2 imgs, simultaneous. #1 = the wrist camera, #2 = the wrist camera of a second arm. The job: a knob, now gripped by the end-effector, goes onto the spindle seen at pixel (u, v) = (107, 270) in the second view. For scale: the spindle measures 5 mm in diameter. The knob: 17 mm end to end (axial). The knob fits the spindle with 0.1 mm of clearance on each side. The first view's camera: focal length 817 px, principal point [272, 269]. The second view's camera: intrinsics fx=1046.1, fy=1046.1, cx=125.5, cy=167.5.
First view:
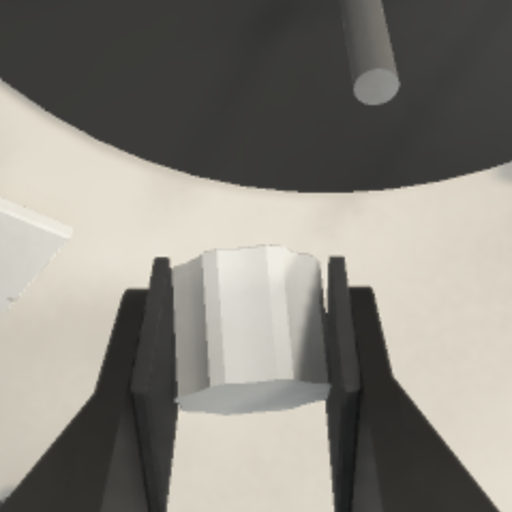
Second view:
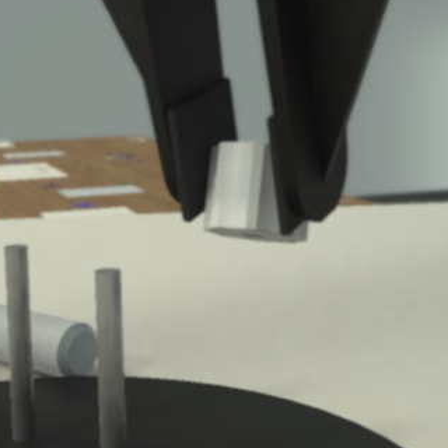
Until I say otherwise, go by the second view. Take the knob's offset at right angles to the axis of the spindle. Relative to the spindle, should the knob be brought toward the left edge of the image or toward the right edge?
It should be brought toward the left edge.

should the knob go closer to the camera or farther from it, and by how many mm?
closer to the camera, 15.0 mm

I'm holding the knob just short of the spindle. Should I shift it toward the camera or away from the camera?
I should shift it toward the camera.

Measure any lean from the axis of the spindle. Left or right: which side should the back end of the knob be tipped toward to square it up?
Left

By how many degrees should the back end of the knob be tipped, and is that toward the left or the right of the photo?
8°, toward the left.

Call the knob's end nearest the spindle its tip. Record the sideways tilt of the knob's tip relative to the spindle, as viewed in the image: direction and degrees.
Left, 8°

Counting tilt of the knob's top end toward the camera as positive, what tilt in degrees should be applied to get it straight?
16°

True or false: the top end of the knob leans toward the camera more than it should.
False
